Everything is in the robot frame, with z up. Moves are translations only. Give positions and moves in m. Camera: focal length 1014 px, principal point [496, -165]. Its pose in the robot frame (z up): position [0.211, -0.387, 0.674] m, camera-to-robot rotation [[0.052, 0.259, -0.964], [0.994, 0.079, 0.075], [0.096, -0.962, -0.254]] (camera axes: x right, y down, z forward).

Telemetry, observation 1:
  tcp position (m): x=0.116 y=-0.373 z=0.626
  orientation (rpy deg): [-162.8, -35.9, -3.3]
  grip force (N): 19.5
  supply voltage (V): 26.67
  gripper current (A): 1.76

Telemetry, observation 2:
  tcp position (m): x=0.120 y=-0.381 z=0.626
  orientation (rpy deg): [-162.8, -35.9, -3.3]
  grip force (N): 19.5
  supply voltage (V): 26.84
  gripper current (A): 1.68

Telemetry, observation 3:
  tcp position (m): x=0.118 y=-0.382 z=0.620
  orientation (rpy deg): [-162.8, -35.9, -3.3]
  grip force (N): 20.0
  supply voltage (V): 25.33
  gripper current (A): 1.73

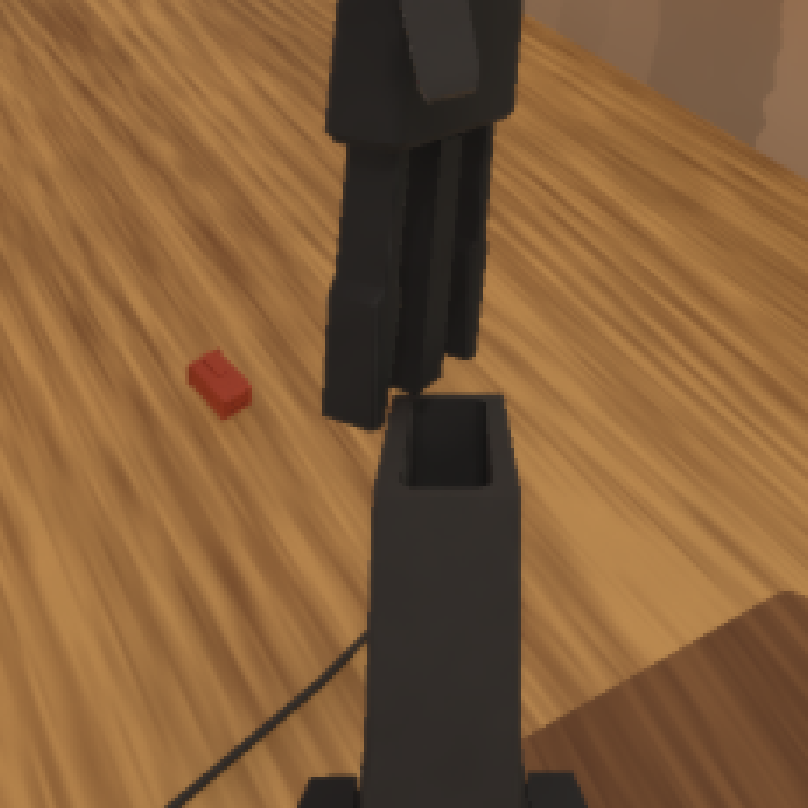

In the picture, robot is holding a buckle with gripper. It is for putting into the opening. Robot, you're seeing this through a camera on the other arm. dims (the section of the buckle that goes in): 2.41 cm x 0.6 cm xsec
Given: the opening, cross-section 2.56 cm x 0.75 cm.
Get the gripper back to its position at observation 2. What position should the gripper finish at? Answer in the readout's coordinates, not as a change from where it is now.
x=0.120 y=-0.381 z=0.626
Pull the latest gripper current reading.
1.73 A
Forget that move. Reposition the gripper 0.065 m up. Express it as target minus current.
x=0.000 y=0.000 z=0.065
